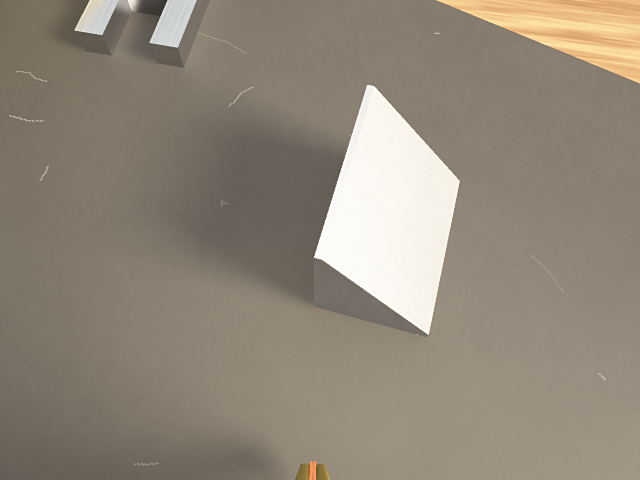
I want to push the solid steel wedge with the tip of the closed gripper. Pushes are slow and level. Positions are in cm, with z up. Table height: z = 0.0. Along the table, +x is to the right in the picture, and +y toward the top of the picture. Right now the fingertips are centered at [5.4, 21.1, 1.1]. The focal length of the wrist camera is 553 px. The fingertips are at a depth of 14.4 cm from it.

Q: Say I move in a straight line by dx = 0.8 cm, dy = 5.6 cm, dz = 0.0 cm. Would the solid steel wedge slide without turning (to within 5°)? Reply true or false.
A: false

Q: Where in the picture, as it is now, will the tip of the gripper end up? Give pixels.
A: [338, 275]

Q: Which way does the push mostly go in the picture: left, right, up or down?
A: up

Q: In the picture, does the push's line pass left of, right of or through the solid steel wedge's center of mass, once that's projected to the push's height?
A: Left of it

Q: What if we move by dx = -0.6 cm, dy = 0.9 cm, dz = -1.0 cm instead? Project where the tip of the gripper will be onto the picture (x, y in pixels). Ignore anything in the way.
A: [292, 442]
